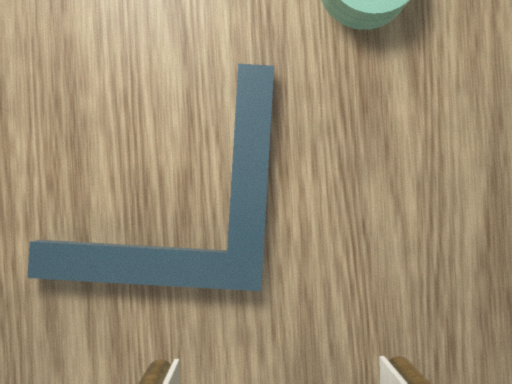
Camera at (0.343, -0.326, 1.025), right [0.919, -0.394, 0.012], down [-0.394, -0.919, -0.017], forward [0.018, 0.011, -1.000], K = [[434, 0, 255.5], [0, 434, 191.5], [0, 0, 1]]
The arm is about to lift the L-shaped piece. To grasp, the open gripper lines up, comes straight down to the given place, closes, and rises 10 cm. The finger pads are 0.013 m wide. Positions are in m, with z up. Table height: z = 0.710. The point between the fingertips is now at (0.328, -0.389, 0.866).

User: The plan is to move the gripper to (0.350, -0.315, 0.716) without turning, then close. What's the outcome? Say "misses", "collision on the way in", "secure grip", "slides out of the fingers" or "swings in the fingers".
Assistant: secure grip

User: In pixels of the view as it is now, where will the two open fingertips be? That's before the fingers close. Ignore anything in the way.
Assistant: (202, 181) and (304, 180)

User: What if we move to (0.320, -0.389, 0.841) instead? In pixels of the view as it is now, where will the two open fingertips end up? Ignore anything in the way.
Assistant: (171, 359) and (344, 357)

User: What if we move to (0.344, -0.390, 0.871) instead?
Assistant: (219, 366) and (426, 363)

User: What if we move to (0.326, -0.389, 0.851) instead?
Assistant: (182, 363) and (365, 360)

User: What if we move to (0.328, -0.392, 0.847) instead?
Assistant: (190, 364) and (368, 361)
